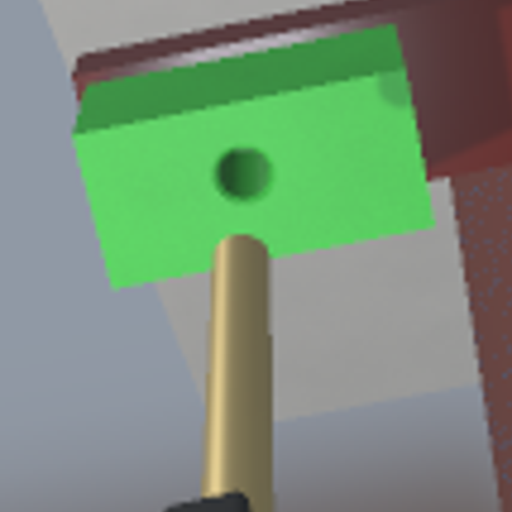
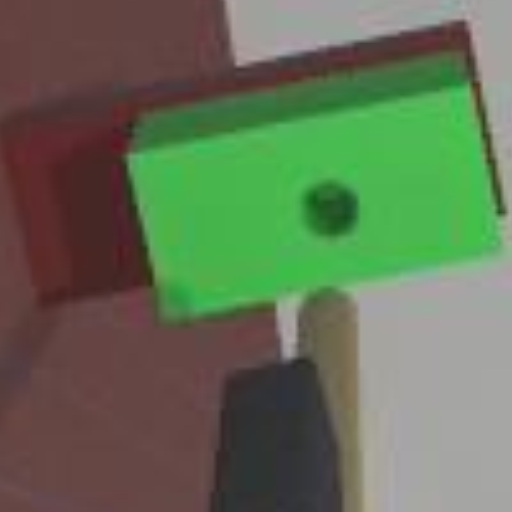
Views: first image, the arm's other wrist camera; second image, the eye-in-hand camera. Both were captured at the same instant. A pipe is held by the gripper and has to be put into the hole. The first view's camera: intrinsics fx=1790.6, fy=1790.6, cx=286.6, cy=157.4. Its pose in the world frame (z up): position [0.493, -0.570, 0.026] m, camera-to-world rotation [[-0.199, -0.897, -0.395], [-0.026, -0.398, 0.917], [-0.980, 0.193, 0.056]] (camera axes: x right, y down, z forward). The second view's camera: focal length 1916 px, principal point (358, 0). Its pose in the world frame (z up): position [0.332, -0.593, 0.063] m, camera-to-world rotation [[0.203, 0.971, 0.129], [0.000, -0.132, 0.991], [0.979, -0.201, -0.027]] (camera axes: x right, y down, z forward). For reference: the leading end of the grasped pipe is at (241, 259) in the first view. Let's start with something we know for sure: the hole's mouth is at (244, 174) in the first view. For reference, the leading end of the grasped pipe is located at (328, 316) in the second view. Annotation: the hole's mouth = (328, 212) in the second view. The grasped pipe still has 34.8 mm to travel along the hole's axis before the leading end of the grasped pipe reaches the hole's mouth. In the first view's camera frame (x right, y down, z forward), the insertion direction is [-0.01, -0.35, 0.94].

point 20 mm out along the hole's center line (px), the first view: (242, 229)
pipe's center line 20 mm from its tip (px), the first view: (239, 345)
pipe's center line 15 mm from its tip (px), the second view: (327, 353)
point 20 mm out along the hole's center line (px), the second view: (327, 259)
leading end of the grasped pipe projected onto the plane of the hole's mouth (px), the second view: (329, 227)
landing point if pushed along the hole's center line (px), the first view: (243, 160)
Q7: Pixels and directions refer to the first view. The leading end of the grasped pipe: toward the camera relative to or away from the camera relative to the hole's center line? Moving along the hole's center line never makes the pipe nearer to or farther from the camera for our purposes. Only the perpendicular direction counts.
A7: toward
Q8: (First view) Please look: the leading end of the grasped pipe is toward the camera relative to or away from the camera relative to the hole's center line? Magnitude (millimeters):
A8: 2.1 mm toward
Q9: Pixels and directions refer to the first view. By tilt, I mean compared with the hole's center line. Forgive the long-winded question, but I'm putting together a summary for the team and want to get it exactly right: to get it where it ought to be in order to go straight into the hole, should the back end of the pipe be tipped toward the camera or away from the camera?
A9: Toward
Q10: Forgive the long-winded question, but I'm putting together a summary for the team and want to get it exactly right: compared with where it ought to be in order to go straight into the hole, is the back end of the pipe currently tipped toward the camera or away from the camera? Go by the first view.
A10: Away
